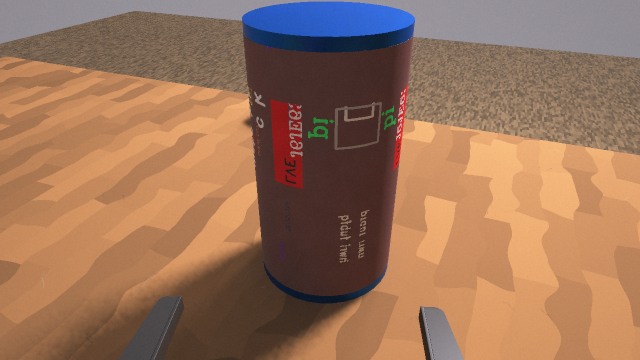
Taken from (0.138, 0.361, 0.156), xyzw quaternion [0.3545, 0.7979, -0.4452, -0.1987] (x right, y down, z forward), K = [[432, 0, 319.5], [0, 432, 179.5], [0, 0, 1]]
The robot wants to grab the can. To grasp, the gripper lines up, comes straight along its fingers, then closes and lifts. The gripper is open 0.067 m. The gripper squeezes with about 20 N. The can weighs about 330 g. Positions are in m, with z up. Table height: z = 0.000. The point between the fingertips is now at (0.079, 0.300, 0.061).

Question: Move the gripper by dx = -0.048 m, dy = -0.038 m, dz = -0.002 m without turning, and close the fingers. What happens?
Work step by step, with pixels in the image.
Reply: Open fingertips: (234, 190) and (399, 195)
Their height above the table: 0.059 m
Way in: clear.
The fingers overlap it by 0.005 m from their tips.
They only catch its edge, so the first finger pushes it aside.
Answer: A finger catches its edge, and pushes it aside.

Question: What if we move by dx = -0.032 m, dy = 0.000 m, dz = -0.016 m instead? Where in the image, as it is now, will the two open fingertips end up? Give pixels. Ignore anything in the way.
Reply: (269, 282) and (461, 290)

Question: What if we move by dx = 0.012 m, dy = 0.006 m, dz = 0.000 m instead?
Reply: (156, 339) and (415, 351)

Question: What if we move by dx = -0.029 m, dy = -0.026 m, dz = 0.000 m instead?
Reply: (211, 219) and (397, 225)

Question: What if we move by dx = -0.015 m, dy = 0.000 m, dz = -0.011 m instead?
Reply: (228, 300) and (439, 309)

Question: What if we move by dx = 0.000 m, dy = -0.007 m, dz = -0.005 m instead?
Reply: (173, 301) and (397, 311)
